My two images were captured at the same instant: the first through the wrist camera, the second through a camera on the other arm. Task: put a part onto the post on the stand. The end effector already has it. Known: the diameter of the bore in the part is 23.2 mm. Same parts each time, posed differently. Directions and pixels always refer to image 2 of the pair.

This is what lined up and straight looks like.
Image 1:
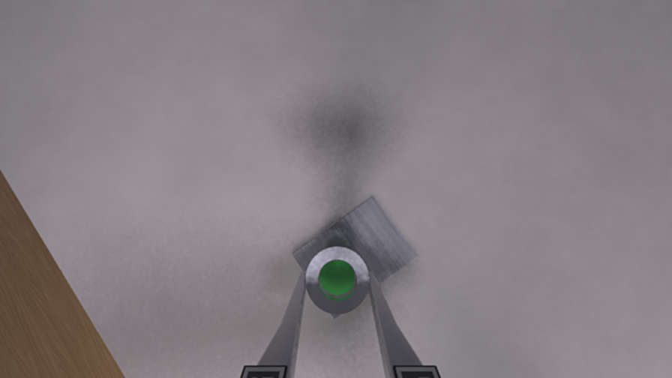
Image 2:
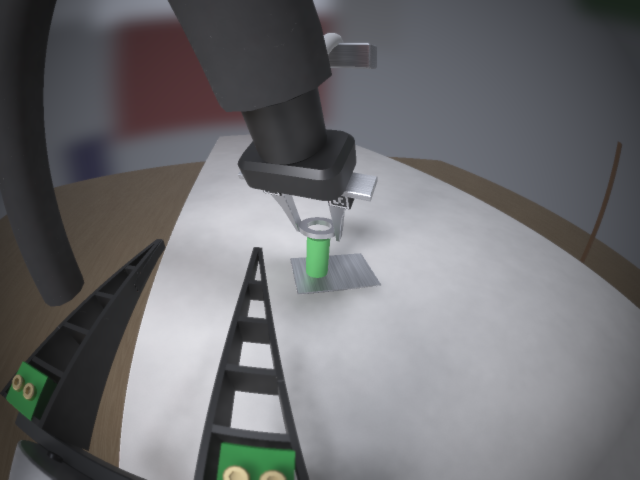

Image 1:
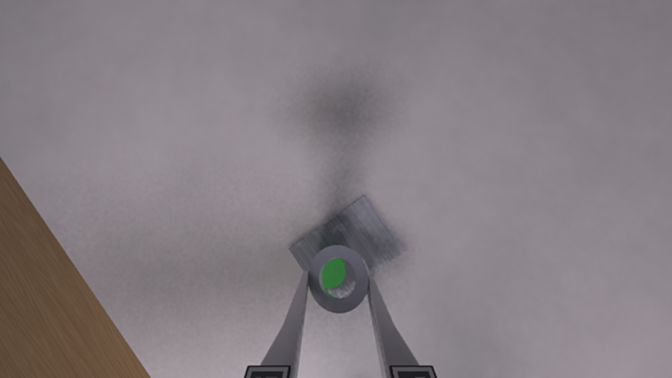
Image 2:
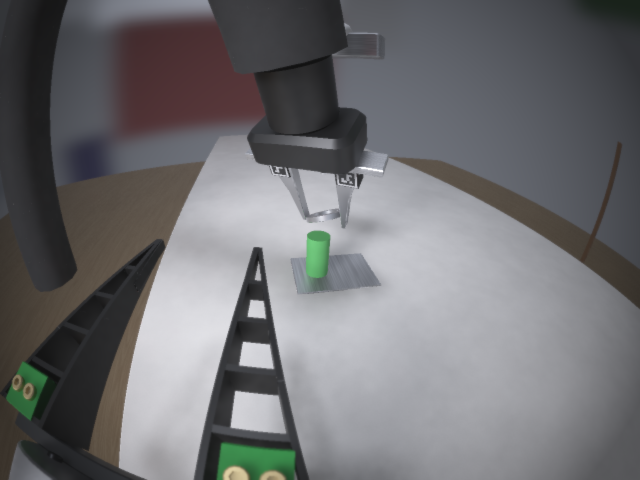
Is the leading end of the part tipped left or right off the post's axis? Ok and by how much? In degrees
15° right
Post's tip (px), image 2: (318, 235)
